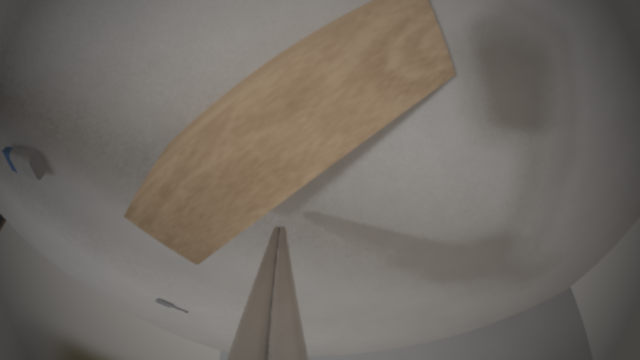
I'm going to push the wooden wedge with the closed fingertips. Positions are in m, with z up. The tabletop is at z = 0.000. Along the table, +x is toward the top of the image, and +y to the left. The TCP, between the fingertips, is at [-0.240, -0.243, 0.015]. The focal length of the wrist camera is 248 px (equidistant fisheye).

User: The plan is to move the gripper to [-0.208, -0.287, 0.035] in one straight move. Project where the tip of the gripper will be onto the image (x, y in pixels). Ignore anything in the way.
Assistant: [400, 221]

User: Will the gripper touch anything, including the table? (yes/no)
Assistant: no
